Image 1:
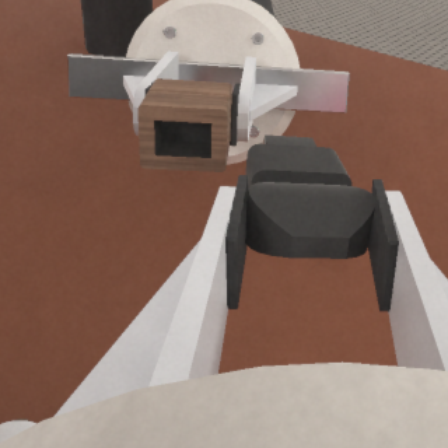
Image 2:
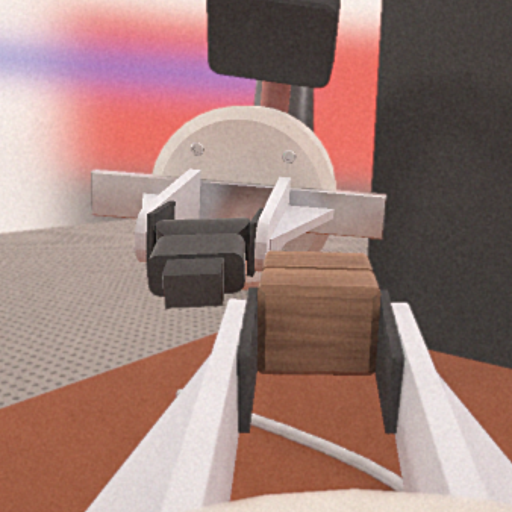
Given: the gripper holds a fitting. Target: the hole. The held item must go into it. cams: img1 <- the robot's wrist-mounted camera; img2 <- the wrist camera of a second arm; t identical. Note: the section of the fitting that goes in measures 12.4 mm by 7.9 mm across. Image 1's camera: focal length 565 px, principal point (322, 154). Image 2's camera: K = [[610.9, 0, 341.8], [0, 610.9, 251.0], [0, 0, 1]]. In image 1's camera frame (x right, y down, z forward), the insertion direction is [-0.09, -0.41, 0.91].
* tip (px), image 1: (286, 150)
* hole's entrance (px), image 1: (183, 139)
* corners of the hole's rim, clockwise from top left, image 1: (154, 120), (211, 123), (211, 158), (155, 155)
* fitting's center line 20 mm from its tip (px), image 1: (297, 181)
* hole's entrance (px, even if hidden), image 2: (315, 290)
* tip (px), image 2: (192, 291)
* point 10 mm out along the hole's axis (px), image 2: (314, 276)
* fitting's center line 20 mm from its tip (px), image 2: (199, 260)
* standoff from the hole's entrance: 1 mm
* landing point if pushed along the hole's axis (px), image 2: (192, 292)
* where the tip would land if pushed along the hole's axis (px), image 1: (286, 148)
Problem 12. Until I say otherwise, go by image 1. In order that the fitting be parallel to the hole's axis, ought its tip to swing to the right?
yes
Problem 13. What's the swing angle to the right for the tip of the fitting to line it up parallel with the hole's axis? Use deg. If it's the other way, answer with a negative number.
5
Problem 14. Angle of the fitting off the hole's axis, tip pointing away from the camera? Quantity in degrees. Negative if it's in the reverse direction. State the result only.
3
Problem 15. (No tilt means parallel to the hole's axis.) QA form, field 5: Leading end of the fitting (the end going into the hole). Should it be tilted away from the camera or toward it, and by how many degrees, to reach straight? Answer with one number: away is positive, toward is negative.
-3°
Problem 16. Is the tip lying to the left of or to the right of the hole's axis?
right
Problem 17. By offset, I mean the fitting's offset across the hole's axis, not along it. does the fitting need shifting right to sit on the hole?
no
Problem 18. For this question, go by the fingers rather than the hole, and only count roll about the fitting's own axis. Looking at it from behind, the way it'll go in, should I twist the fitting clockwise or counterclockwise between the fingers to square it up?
counterclockwise
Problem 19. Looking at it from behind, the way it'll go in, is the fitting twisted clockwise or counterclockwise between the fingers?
clockwise
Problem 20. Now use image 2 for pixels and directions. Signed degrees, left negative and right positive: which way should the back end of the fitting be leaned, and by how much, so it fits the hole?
+6°
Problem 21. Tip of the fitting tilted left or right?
Right
